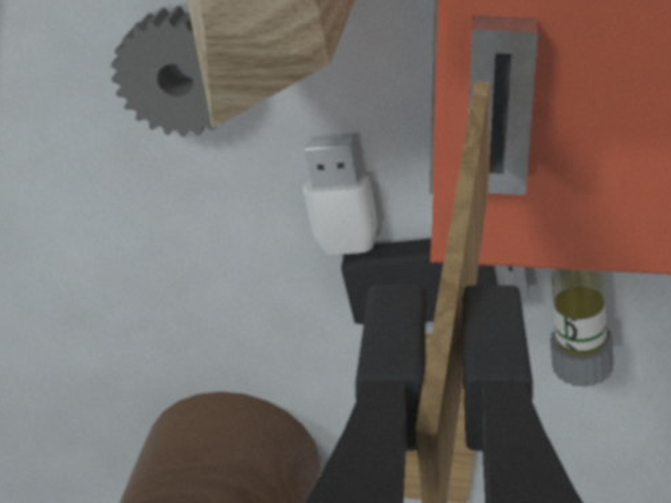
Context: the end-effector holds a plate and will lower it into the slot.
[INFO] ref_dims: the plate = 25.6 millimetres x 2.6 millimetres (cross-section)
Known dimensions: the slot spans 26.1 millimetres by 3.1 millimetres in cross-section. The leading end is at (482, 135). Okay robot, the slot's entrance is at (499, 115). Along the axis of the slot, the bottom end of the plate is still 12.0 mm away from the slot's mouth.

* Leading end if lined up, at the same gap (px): (500, 146)
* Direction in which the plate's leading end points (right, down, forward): [0.13, -0.62, 0.77]

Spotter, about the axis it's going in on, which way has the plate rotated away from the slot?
Counterclockwise

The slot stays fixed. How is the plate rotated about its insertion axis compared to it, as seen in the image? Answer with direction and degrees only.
counterclockwise 2 degrees

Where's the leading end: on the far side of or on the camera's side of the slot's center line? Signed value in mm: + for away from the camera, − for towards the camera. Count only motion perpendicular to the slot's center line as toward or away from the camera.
-2
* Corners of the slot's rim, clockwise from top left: (495, 52), (511, 53), (504, 174), (488, 173)
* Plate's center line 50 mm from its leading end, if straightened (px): (477, 320)

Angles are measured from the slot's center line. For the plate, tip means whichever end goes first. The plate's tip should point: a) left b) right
a
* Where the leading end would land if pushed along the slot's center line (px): (482, 104)
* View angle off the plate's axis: 43°

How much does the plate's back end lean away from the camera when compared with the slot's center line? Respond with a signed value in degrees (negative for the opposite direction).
+14
